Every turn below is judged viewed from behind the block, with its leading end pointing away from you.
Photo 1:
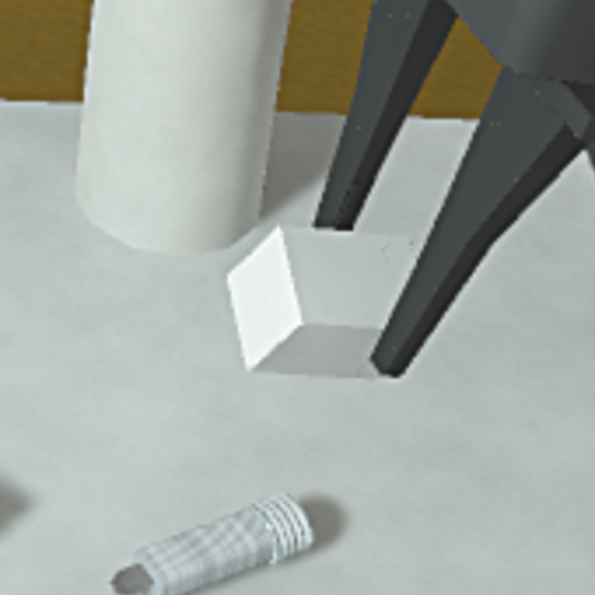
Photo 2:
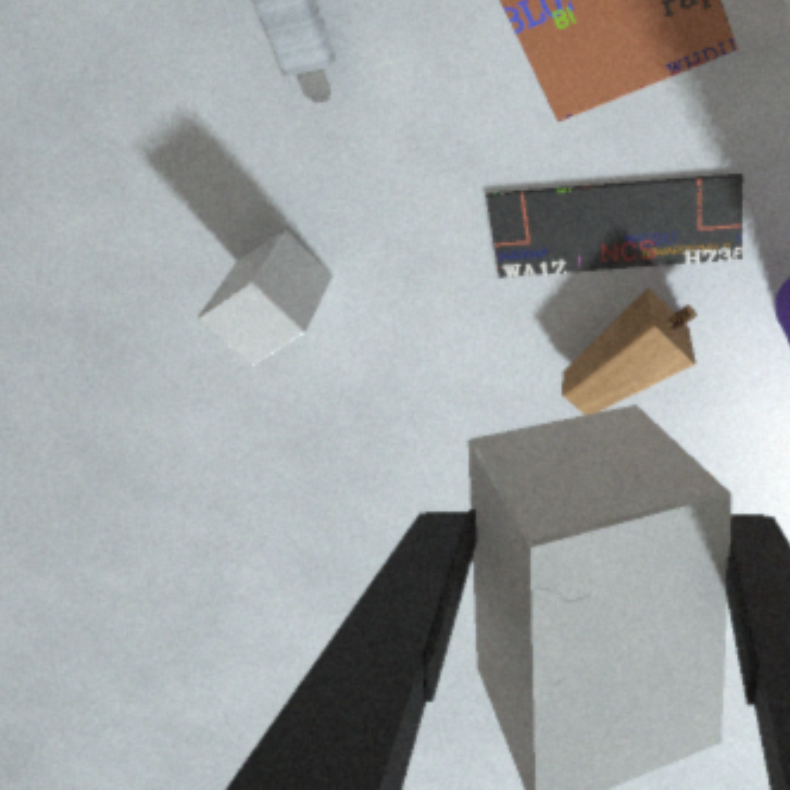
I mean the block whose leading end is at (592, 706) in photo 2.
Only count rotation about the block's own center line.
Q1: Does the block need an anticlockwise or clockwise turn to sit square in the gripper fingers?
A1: clockwise
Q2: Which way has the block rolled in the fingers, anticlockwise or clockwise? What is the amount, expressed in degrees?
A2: anticlockwise, 25.1°
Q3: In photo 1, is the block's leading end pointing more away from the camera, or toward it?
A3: toward
